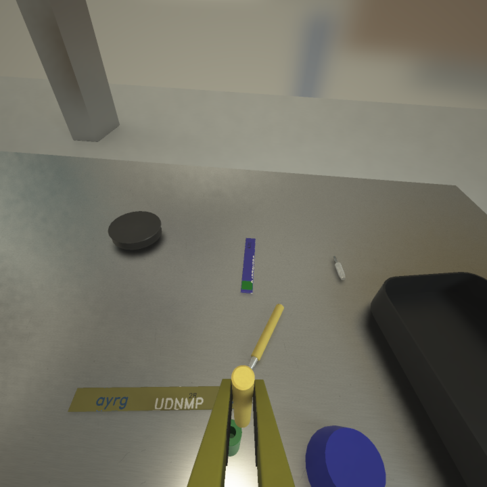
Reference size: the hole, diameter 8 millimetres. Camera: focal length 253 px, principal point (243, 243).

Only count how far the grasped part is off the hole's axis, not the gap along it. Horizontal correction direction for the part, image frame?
left
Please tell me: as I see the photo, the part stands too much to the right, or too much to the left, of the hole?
Too much to the right
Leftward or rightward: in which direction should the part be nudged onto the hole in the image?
Leftward
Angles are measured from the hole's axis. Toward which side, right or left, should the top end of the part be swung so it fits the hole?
right
